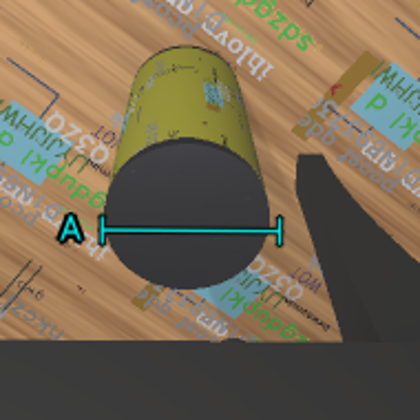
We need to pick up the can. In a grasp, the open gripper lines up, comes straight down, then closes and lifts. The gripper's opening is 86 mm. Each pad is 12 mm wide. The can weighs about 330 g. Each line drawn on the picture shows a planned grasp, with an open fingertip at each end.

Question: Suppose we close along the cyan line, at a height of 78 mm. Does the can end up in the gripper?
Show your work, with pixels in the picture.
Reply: Open fingertips: [102, 230] and [279, 231]
Way in: clear.
The fingers overlap it by 44 mm from their tips.
They meet a corner or a slope.
That's too steep for friction to hold.
Answer: No.
